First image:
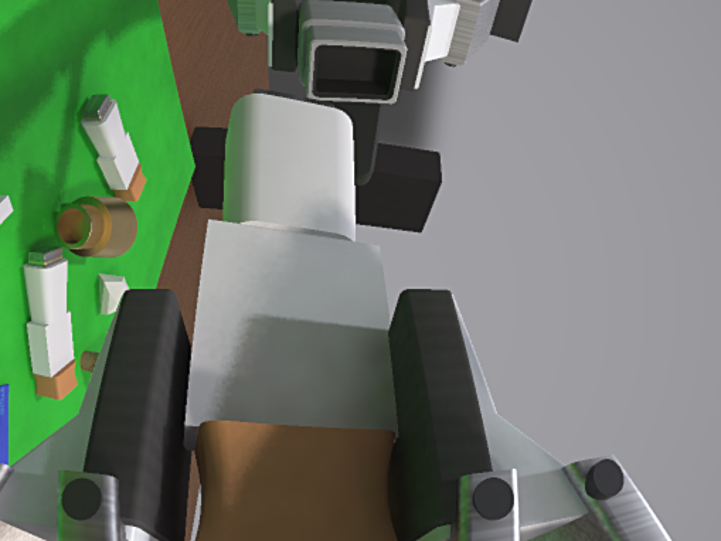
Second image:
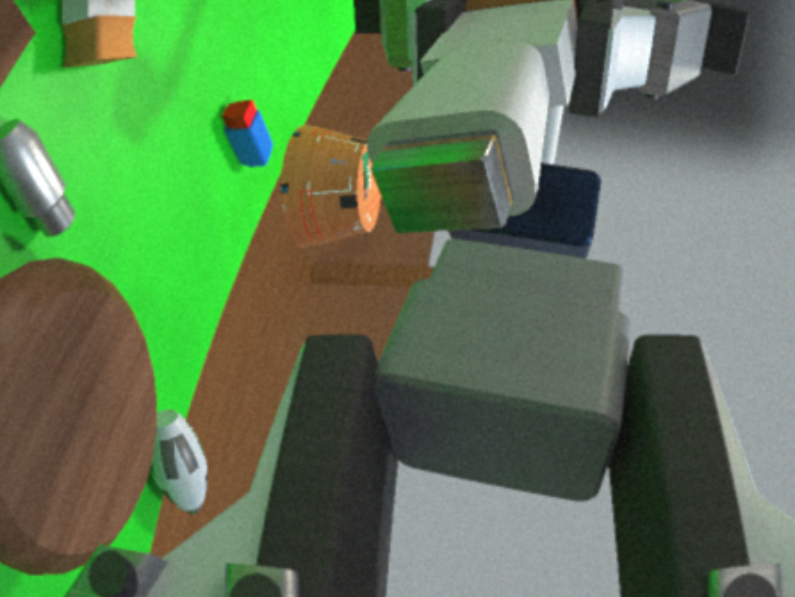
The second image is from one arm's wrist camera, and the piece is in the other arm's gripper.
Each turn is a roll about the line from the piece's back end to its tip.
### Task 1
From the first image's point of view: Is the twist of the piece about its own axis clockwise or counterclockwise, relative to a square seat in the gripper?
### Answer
clockwise
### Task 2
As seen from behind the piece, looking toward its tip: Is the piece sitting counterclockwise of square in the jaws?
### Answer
no
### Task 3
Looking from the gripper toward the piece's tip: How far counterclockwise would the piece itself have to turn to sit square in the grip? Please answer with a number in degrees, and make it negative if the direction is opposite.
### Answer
13
